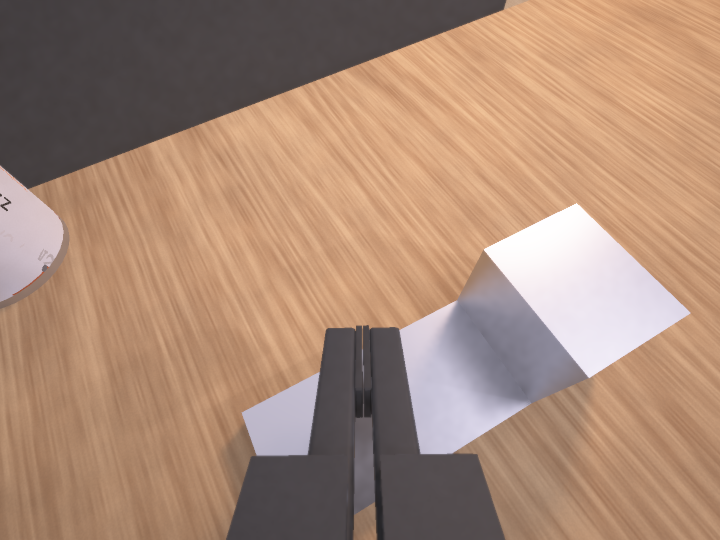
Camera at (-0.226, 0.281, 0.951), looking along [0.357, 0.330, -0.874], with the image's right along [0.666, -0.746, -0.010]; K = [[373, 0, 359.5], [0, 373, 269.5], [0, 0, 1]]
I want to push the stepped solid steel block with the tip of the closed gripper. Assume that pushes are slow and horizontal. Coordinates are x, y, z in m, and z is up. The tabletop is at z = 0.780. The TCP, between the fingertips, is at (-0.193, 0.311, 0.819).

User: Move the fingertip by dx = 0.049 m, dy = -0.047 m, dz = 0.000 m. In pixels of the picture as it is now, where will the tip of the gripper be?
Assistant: (544, 324)

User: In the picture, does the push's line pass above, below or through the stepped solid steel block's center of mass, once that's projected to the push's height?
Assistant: Through it

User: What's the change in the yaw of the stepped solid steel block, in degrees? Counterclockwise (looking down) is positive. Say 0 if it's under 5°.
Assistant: 0
